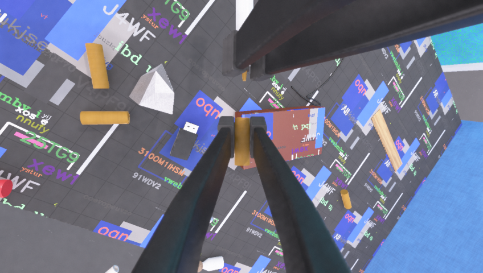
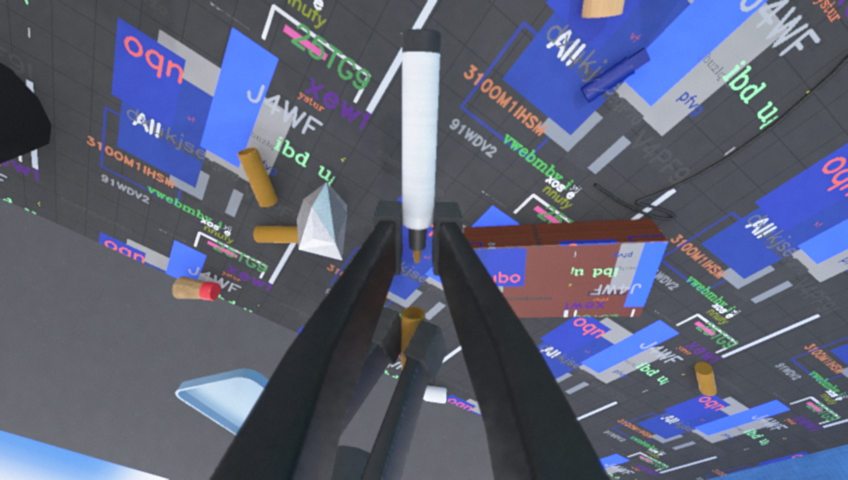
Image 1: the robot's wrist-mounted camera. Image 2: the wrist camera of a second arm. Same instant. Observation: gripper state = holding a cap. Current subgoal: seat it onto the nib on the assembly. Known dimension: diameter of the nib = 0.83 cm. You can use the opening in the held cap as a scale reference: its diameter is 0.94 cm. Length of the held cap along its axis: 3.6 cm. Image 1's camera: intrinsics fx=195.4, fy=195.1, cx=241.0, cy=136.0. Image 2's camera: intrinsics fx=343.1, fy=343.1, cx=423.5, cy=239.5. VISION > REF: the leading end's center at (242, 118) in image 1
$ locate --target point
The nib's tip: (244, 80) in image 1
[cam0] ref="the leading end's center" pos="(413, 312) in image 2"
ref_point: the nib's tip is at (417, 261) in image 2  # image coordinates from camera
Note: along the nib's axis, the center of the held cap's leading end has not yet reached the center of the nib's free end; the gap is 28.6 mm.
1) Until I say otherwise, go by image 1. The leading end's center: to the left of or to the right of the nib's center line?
left
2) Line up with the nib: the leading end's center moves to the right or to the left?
right
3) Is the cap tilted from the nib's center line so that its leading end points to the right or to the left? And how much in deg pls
0°
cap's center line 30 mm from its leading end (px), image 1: (242, 157)
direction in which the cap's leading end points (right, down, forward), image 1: [0.00, -1.00, 0.00]
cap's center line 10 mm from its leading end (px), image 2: (413, 329)
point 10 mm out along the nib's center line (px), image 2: (416, 280)
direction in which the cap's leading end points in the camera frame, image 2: [0.03, -0.91, -0.41]
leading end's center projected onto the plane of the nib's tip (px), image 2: (414, 261)
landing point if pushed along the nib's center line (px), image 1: (242, 80)
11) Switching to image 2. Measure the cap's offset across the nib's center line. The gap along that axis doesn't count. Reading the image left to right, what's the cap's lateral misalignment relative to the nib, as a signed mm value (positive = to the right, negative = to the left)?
-1.2 mm
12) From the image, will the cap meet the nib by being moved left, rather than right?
No
